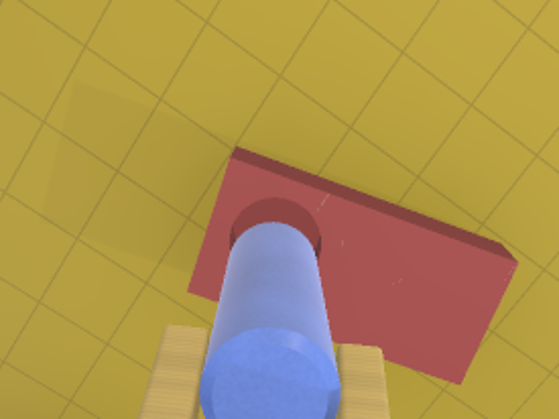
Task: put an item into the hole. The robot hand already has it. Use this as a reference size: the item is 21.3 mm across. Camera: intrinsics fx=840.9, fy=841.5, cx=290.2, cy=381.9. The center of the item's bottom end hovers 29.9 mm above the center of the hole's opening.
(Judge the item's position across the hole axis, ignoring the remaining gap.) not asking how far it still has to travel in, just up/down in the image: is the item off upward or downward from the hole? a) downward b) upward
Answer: b
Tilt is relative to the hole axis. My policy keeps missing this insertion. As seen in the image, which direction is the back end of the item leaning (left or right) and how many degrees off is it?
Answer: Right, 2 degrees
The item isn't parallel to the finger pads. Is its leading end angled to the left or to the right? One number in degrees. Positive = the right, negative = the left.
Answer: -1
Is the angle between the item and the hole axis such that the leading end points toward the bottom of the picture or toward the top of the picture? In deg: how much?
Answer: 2° down
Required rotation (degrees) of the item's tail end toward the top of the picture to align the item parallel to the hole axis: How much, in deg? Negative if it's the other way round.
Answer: -2
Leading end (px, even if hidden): [272, 264]
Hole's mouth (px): [275, 243]
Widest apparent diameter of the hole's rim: 92 px
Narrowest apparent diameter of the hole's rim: 90 px
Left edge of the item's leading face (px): [236, 264]
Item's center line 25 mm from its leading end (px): [272, 292]
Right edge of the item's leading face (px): [308, 264]
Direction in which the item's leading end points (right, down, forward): [-0.02, -0.37, 0.93]
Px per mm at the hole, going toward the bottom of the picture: 3.6
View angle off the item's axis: 14°
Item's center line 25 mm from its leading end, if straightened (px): [268, 295]
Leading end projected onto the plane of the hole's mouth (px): [276, 235]
